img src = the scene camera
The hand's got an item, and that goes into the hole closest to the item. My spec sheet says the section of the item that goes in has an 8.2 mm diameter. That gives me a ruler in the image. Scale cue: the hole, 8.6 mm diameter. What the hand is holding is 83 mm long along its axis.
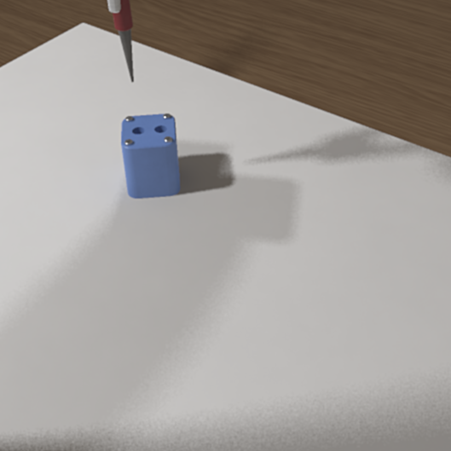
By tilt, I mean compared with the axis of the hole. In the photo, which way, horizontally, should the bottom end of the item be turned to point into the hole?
Left
